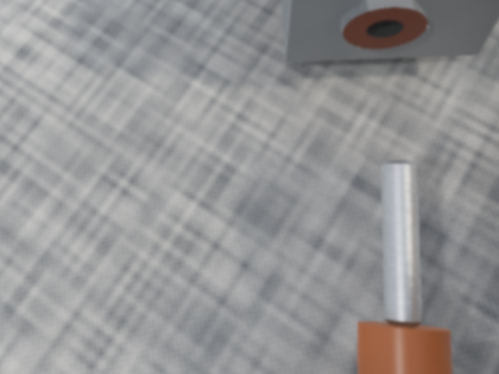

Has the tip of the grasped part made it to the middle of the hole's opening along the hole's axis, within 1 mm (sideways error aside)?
No

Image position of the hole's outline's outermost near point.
(383, 20)

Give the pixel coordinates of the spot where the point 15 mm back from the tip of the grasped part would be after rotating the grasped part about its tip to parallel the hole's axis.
(419, 295)

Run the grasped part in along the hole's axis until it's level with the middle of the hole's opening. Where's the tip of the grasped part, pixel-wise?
(378, 29)

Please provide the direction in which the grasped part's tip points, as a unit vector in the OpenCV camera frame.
[0.07, -0.95, 0.29]

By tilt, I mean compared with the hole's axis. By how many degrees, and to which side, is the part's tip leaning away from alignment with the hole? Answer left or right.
7 degrees, right

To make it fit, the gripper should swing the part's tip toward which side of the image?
Left

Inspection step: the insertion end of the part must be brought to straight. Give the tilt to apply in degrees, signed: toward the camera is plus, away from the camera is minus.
-11°

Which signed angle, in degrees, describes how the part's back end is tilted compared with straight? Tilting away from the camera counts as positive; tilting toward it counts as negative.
+11°

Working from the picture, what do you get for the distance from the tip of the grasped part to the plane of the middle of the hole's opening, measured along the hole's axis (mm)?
17.9

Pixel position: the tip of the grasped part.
(398, 161)

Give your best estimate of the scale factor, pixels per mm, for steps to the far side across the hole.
3.8

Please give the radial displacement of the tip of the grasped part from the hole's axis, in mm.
0.8
